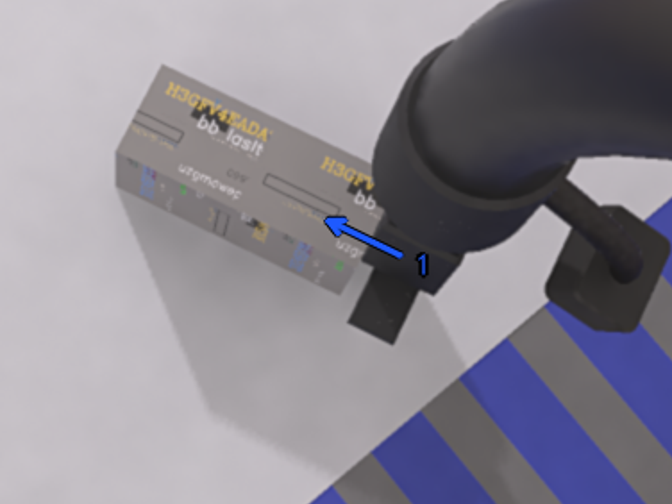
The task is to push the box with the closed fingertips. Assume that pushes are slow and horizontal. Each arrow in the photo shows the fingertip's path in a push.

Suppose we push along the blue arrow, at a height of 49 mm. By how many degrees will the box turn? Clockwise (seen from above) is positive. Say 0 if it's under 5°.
0
